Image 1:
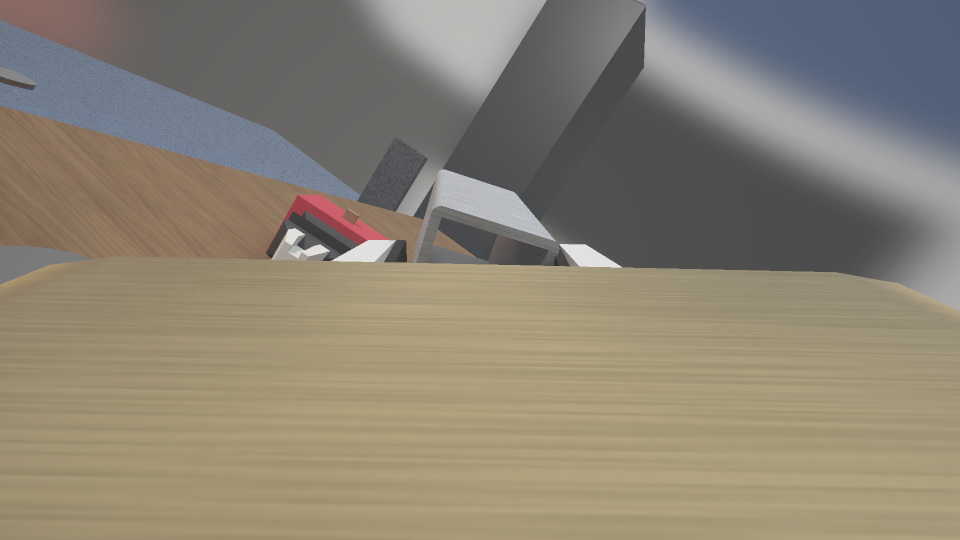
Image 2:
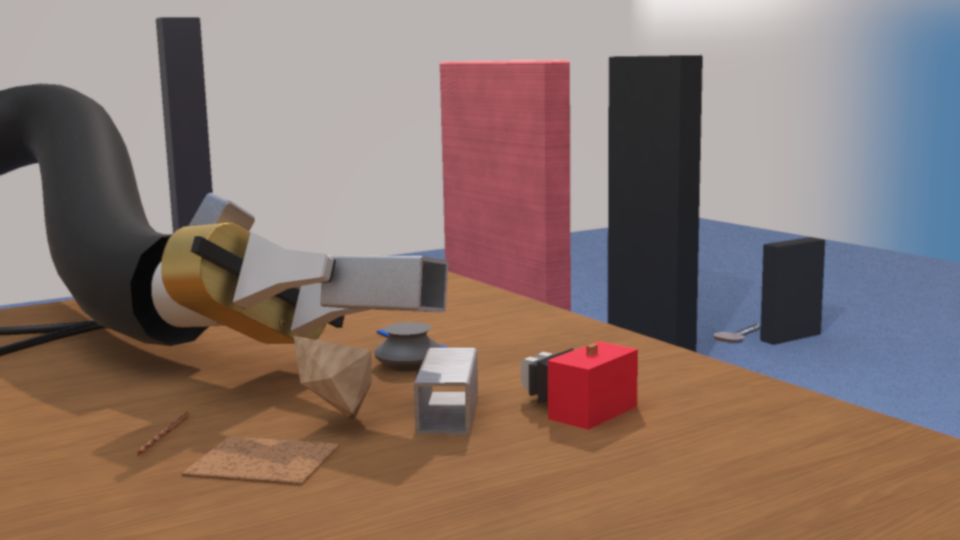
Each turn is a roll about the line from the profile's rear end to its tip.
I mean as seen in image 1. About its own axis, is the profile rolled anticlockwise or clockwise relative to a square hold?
Clockwise
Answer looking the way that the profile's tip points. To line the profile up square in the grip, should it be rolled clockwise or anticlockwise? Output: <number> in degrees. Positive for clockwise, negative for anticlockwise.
-17
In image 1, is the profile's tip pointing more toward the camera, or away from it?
Away
